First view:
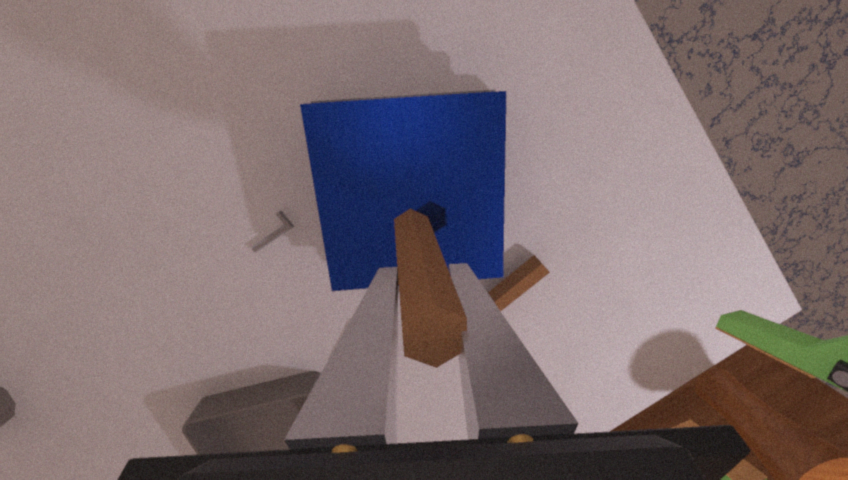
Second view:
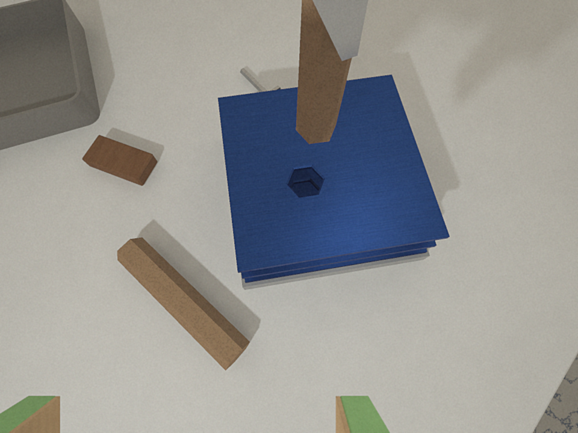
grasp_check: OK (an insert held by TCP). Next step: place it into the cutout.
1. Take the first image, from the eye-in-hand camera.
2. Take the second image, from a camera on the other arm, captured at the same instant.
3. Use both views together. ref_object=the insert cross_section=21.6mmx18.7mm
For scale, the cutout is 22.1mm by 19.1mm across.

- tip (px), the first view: (411, 227)
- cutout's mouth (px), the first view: (430, 218)
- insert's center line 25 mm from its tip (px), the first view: (414, 242)
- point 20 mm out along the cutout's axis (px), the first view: (433, 228)
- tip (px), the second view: (316, 127)
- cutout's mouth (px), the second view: (305, 180)
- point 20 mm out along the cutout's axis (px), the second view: (307, 164)
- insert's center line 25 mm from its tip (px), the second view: (320, 96)
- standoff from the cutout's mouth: 34.3 mm
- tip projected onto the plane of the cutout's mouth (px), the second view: (311, 160)
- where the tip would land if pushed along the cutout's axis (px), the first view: (410, 210)
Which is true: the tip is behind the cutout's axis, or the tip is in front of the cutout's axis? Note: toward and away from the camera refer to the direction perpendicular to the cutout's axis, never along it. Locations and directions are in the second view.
behind
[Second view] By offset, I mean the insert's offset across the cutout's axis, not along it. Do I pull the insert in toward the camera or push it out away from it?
Pull it in toward the camera, 14.5 mm.
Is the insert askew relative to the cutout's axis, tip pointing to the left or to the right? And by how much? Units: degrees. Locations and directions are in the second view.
1° left
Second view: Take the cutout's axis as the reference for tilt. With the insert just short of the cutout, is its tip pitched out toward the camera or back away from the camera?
Back away from the camera
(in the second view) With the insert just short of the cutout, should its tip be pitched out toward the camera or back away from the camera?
Out toward the camera
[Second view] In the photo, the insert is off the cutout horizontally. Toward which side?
The right side
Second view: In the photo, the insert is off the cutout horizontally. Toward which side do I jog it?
The left side
